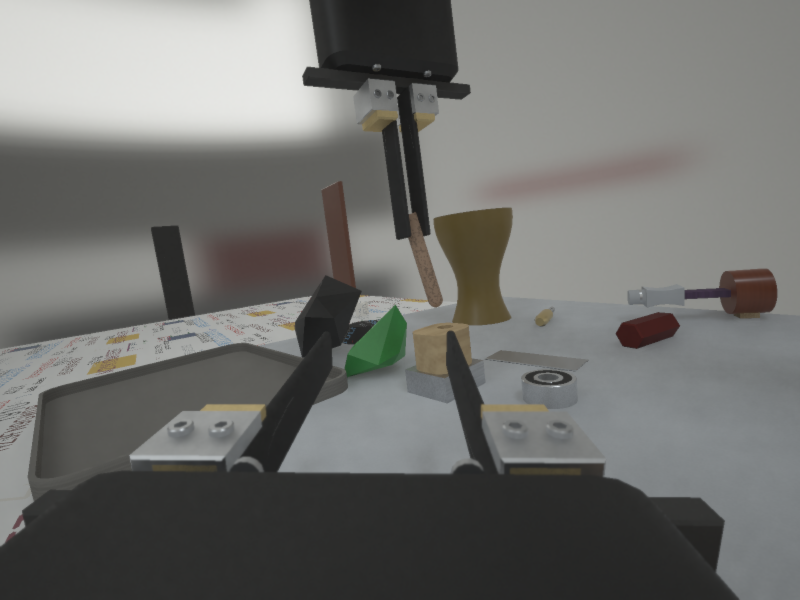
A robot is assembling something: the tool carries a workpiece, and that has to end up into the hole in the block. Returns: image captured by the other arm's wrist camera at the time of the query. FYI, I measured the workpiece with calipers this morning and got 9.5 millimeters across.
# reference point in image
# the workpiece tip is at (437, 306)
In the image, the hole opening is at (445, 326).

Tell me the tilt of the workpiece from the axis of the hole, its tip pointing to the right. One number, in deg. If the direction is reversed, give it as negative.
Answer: 11

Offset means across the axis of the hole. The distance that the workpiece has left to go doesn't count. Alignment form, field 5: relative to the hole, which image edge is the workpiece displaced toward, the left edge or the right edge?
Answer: Left edge

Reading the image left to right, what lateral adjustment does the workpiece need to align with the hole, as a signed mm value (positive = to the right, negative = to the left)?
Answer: +4 mm

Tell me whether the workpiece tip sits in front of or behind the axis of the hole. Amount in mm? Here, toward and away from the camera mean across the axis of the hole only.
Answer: Can't tell exactly from this view: probably between 6 mm in front and 7 mm behind. A closer look or another angle would help.
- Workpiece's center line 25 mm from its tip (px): (425, 269)
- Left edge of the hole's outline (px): (437, 327)
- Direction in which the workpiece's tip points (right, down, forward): [0.31, 0.95, 0.09]
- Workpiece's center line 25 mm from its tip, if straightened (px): (433, 268)
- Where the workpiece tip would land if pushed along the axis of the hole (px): (439, 328)
